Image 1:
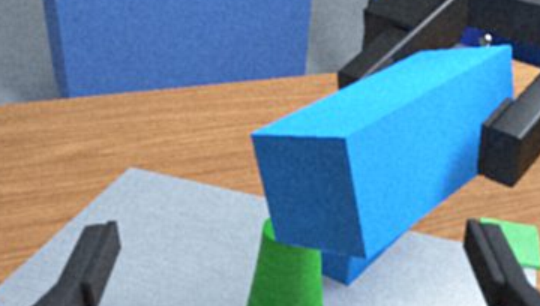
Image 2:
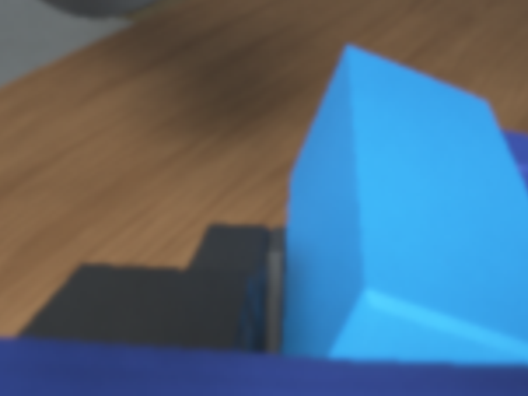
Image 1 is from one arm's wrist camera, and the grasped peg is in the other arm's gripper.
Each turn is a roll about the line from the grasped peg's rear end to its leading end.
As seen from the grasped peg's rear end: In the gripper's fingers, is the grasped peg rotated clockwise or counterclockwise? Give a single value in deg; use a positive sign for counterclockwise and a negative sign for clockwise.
-19
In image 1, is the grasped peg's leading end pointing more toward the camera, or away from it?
Toward
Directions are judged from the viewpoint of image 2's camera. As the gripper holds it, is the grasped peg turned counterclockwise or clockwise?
Clockwise
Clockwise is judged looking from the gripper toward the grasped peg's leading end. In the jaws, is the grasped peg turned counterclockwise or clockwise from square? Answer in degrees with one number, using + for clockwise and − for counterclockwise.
+19
